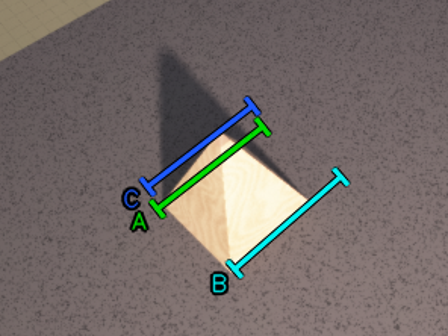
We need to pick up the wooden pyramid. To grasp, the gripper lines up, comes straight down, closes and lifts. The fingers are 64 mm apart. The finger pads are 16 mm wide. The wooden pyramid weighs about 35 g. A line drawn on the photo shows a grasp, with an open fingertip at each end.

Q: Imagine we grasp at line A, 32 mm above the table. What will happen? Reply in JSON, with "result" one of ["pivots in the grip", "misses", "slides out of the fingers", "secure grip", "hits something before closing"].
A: {"result": "secure grip"}
